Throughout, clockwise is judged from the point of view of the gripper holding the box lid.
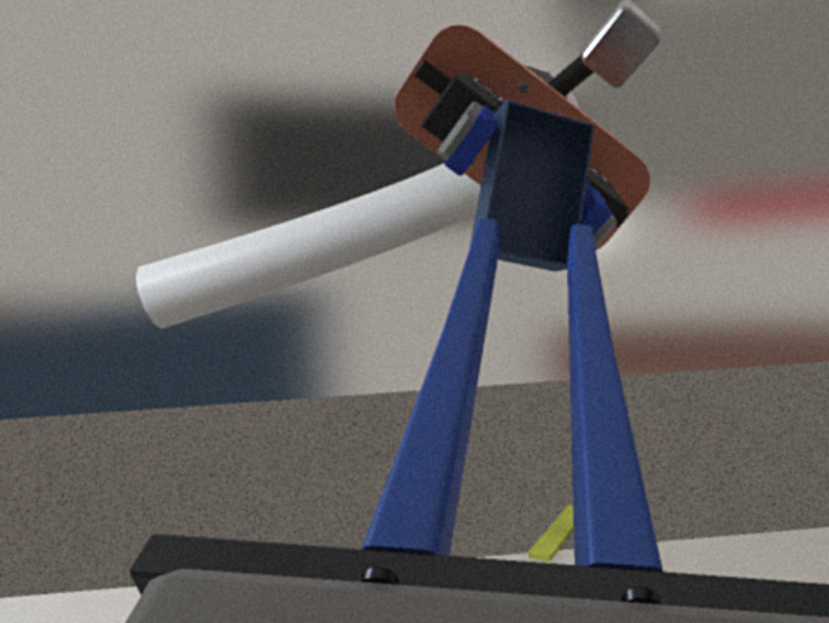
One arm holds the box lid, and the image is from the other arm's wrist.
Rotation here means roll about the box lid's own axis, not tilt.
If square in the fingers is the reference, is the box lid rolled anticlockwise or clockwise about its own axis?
Clockwise
